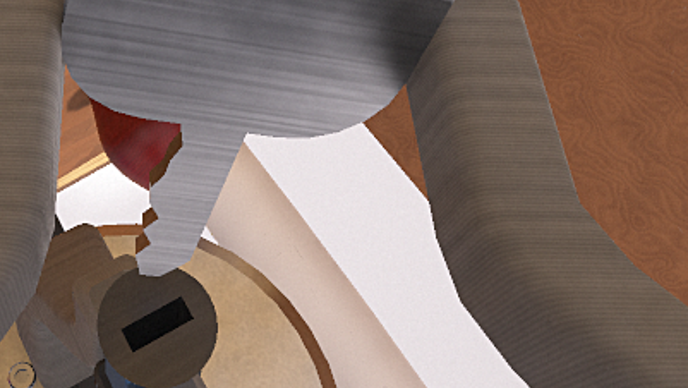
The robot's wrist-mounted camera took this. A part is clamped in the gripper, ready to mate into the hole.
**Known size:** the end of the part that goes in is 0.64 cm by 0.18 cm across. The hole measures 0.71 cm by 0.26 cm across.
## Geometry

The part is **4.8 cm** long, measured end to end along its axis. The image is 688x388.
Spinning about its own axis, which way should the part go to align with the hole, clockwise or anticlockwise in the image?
It should go anticlockwise.

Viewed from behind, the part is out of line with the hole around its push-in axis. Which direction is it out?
Clockwise

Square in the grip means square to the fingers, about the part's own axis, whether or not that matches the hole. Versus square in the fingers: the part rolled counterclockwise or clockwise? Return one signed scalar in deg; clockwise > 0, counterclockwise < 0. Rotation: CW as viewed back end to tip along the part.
-1

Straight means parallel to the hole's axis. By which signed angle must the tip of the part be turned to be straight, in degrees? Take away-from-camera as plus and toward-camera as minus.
+18°

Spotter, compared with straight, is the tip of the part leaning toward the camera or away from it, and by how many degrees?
Toward the camera, 18°

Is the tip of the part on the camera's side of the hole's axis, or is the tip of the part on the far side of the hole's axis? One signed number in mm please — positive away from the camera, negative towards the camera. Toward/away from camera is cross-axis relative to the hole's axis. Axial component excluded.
3

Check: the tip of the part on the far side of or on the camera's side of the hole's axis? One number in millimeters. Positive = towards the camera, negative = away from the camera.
-3

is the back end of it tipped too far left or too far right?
right

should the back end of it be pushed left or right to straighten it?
left
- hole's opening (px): x=157, y=324
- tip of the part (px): x=149, y=267
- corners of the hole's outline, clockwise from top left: x=120, y=329, x=181, y=296, x=193, y=318, x=132, y=352
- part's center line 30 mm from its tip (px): x=241, y=34
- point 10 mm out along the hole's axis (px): x=163, y=295
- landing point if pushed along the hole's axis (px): x=145, y=290
